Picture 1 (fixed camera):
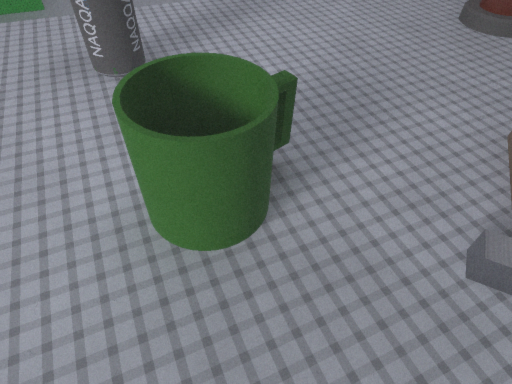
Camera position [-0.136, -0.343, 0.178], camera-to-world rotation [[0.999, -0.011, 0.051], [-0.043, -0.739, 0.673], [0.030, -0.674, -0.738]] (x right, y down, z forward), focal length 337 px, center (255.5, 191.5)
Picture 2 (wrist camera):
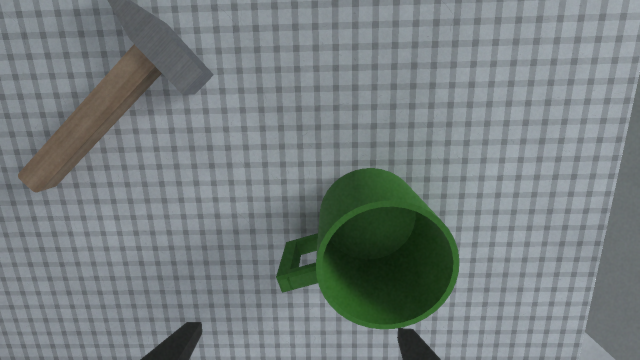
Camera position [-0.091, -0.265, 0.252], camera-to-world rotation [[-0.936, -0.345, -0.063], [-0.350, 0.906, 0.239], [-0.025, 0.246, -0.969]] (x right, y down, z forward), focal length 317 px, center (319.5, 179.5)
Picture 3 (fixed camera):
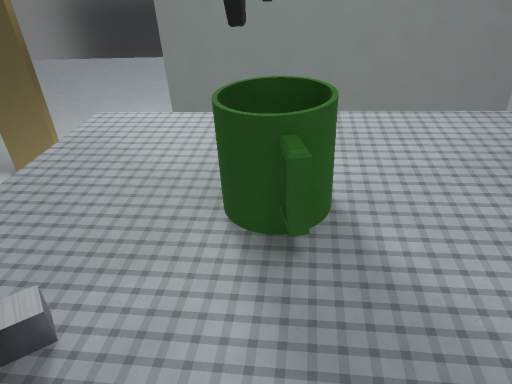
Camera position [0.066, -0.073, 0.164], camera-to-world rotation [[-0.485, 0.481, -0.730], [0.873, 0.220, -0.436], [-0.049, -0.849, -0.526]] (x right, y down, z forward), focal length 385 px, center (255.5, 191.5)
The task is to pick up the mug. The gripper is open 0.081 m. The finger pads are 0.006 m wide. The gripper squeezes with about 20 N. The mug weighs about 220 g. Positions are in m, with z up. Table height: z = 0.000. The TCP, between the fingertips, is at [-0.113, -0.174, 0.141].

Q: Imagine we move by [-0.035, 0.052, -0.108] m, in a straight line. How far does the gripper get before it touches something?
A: About 0.072 m

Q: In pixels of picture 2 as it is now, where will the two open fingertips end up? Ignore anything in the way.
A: [279, 298] and [382, 301]

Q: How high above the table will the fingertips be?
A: 0.032 m

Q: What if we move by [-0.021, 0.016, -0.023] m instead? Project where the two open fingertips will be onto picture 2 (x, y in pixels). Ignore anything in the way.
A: [250, 332] and [412, 337]

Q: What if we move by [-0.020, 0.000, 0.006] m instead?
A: [244, 353] and [447, 359]
